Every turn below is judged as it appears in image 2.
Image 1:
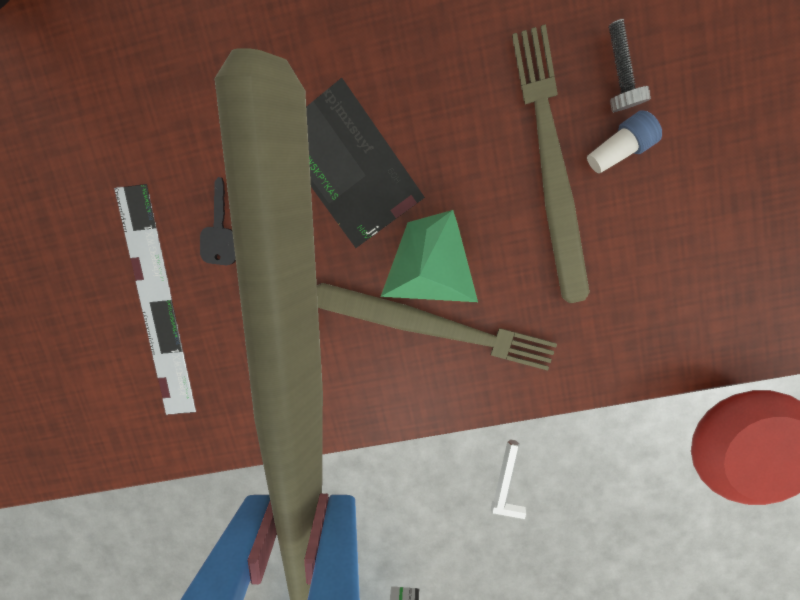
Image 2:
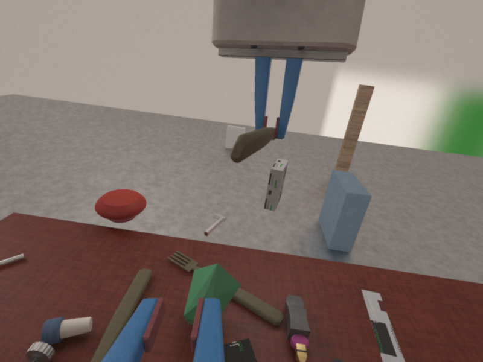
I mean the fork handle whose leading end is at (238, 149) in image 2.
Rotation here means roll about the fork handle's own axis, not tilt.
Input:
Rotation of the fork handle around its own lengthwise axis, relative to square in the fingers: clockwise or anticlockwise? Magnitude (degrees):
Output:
22 degrees clockwise
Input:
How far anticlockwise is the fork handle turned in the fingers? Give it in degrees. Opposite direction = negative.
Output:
-22
